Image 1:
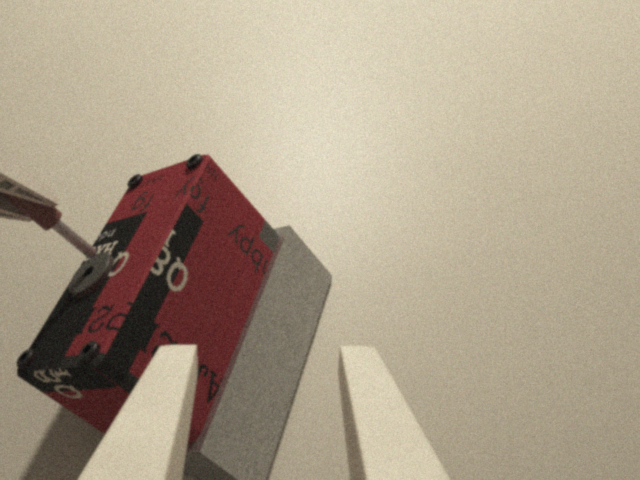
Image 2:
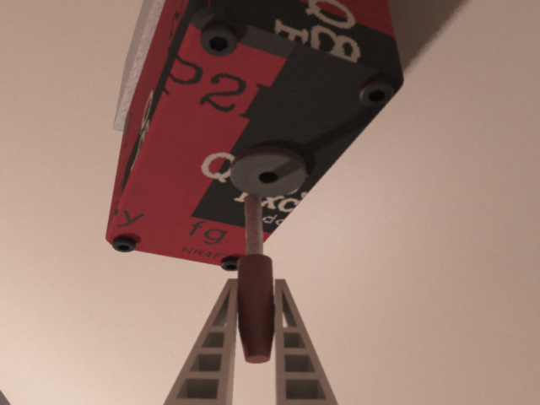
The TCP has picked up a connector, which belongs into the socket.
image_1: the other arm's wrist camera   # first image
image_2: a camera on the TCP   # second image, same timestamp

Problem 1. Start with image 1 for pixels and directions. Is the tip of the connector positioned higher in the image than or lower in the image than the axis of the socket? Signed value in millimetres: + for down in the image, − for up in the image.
-5.4
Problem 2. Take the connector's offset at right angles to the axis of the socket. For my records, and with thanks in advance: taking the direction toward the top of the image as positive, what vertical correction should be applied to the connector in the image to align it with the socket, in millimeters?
-5.4 mm
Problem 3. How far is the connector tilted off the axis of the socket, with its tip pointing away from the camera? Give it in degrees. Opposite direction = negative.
-1
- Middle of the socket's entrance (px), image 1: (88, 271)
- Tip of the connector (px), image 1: (93, 254)
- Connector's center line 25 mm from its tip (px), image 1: (36, 207)
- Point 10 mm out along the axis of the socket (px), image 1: (67, 253)
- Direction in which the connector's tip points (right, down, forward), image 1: [0.55, 0.62, 0.56]
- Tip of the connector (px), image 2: (253, 196)
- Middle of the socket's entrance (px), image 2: (268, 177)
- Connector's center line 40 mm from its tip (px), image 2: (257, 358)
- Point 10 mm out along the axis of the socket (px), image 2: (268, 212)
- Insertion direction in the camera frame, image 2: [-0.02, -0.84, 0.55]
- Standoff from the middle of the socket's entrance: 2.7 mm
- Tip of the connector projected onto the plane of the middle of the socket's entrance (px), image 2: (253, 187)
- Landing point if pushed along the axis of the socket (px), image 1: (98, 259)
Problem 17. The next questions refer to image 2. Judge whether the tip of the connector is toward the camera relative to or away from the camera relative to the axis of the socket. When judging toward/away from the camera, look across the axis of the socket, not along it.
Away
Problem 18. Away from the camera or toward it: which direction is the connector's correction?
Toward the camera.
